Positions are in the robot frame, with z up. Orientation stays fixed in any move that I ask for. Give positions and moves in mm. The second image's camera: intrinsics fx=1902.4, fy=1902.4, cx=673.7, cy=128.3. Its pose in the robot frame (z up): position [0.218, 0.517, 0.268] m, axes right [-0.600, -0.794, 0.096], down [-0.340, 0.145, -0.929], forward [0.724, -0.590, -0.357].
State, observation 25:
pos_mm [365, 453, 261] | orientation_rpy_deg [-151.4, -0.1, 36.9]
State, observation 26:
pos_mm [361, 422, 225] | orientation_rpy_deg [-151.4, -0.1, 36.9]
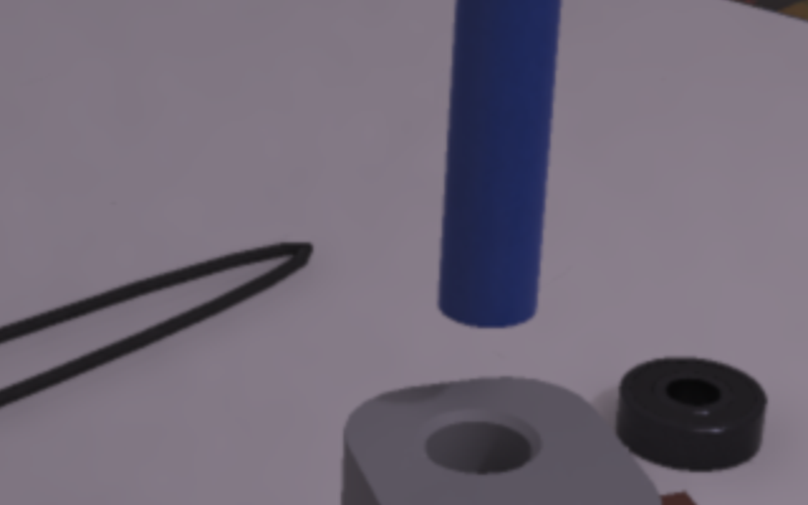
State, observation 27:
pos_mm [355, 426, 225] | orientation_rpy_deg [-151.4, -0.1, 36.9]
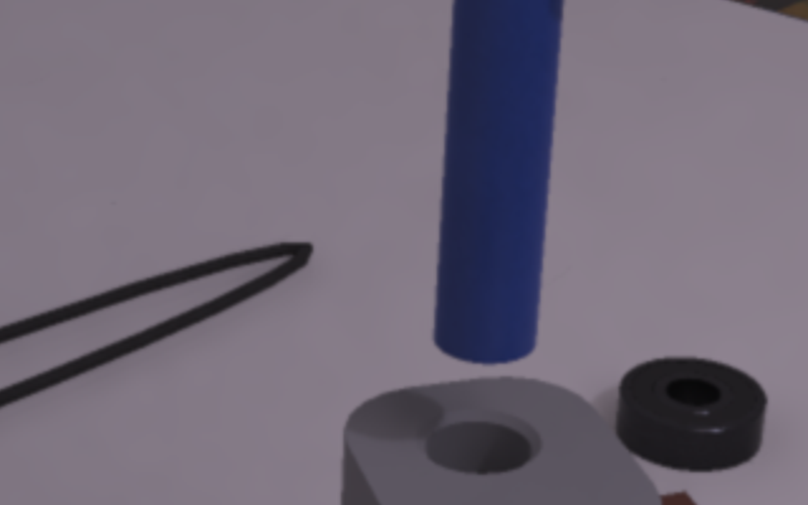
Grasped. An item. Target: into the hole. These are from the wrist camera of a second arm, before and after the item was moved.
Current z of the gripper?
225 mm
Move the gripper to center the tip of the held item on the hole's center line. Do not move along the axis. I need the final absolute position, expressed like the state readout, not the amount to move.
[355, 426, 225]
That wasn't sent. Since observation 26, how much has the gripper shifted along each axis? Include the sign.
[-6, 4, 0]
